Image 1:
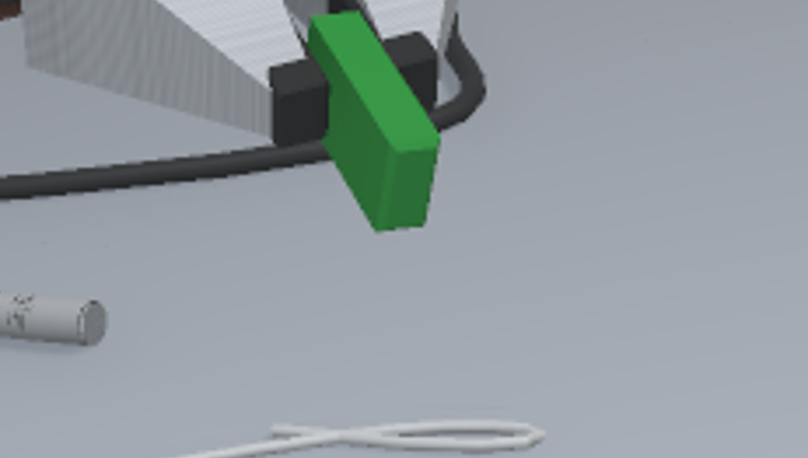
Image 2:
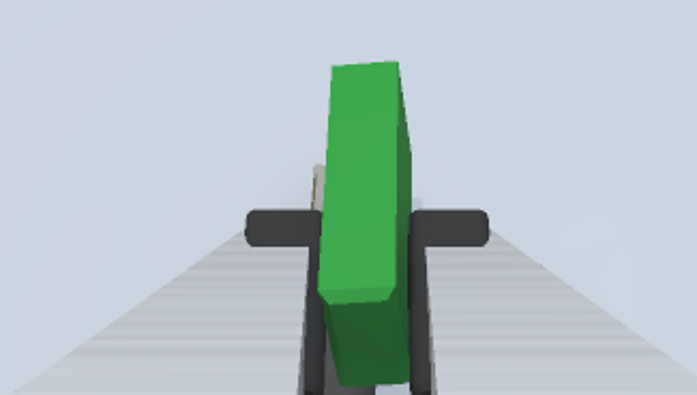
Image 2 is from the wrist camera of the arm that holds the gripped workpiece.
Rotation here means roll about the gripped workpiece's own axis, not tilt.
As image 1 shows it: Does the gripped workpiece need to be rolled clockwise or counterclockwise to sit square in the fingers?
counterclockwise

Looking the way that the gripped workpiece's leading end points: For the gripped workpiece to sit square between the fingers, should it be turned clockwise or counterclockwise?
clockwise

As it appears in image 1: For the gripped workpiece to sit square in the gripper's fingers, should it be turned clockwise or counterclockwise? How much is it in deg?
counterclockwise, 7 degrees

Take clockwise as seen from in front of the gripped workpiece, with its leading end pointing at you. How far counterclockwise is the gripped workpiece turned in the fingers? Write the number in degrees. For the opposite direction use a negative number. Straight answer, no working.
-7
